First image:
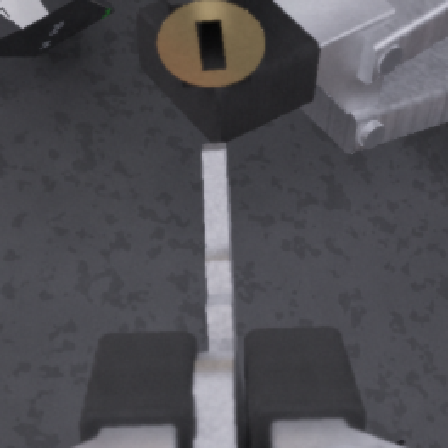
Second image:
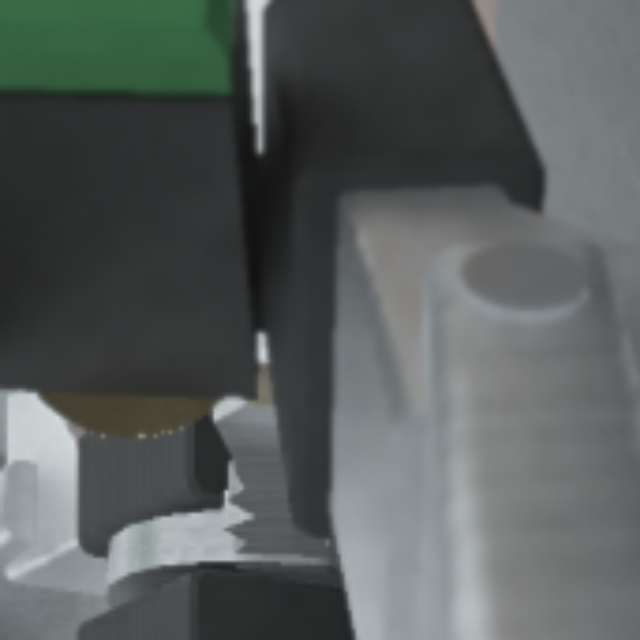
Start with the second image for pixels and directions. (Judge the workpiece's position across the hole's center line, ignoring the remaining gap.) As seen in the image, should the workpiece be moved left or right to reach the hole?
Left

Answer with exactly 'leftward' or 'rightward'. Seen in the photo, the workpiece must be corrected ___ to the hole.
leftward
